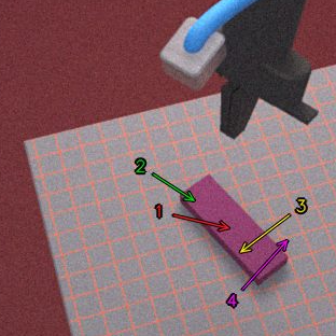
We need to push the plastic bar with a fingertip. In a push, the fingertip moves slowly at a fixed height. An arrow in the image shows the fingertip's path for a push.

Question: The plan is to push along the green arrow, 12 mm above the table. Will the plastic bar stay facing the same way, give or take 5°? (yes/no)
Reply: yes
